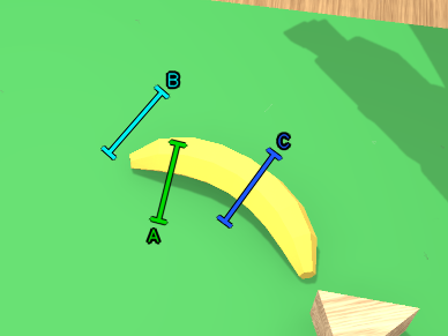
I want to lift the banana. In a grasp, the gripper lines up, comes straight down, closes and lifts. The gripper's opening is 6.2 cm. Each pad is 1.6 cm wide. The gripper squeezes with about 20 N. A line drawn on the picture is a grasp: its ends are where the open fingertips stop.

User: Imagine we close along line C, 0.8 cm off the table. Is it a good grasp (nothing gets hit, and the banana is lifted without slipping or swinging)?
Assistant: Yes.
